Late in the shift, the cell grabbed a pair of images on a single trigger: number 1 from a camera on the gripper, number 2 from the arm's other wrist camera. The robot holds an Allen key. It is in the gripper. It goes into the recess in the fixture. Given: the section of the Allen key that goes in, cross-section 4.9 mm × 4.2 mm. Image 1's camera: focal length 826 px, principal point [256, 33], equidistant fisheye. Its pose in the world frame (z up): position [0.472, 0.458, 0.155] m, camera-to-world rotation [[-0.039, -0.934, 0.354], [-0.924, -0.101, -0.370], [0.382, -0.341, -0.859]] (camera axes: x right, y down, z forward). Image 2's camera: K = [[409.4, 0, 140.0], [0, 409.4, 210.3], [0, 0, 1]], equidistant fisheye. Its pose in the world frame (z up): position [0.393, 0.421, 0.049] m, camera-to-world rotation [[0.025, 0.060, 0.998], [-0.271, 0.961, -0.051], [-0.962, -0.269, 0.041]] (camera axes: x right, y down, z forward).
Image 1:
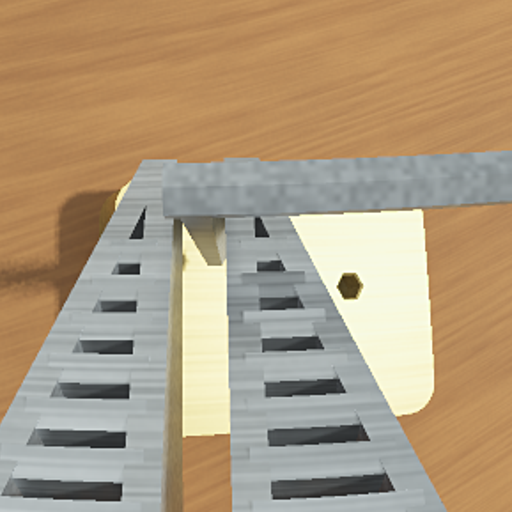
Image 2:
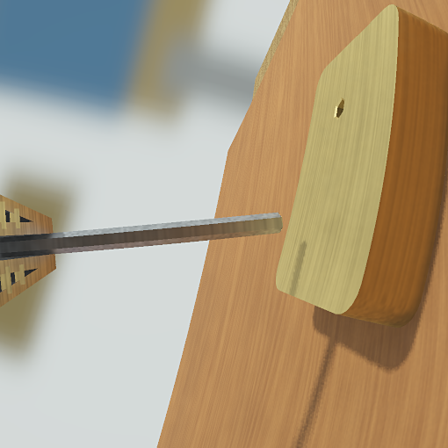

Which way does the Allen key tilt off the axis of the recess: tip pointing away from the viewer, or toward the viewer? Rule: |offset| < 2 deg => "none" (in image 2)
Away
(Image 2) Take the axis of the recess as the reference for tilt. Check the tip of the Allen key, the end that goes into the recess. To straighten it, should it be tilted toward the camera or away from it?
Toward the camera
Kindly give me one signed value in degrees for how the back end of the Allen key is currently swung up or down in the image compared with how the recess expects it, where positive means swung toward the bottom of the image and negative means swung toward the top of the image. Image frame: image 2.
+20°
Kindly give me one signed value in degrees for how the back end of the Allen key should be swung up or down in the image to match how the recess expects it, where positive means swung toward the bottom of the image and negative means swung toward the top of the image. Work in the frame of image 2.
-20°
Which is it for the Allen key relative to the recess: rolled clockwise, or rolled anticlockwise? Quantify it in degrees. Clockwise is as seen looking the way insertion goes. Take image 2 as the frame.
0 deg
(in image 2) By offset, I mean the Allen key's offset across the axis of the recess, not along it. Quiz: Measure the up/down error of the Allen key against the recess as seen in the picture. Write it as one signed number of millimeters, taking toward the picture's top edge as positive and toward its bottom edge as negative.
-30.3 mm
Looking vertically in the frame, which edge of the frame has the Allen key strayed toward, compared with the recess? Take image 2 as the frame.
The bottom edge
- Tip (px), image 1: [214, 253]
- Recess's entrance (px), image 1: [350, 286]
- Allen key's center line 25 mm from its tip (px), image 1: [211, 242]
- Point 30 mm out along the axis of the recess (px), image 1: [439, 271]
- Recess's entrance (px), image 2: [339, 108]
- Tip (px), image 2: [279, 222]
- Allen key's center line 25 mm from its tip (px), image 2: [175, 232]
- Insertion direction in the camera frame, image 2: [0.96, 0.27, -0.04]
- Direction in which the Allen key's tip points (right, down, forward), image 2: [1.00, -0.09, 0.01]
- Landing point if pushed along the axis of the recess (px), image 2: [306, 230]
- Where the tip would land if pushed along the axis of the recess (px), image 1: [201, 257]
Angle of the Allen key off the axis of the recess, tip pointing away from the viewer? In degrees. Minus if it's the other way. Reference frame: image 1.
21
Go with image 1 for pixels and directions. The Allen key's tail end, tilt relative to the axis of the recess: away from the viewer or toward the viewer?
Toward
